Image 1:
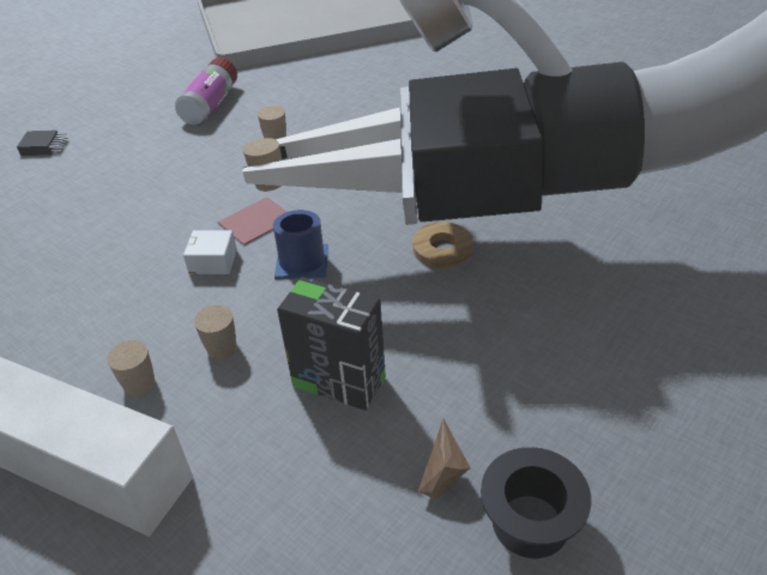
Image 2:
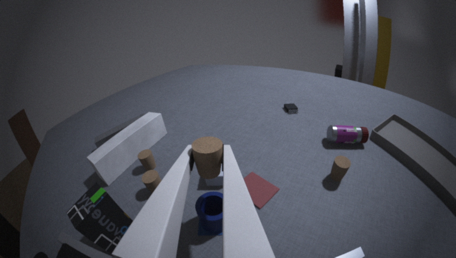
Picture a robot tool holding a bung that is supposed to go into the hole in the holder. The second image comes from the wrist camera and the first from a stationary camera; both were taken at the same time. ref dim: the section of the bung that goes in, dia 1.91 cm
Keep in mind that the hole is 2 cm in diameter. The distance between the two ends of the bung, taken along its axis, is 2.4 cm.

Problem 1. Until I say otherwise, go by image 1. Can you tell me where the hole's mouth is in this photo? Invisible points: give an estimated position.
(296, 222)
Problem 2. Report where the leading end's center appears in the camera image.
(269, 184)
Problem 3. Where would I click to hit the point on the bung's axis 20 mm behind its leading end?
(262, 152)
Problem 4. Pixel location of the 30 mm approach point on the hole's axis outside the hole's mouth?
(290, 178)
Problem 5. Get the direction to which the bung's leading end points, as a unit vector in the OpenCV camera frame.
[0.12, 0.79, 0.61]
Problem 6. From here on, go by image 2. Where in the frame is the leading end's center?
(209, 171)
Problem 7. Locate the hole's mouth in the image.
(212, 205)
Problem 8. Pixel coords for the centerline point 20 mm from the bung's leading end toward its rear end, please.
(207, 148)
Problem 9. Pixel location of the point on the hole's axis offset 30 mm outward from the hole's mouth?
(208, 181)
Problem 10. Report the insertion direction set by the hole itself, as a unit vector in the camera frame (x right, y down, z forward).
[0.02, 0.85, 0.52]
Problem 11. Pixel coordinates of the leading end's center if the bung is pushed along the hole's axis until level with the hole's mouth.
(212, 193)
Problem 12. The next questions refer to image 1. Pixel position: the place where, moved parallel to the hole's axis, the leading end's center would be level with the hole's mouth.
(276, 224)
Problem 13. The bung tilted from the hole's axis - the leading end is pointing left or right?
Right
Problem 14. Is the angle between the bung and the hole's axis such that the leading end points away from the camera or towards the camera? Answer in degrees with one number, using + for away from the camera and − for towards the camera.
-2
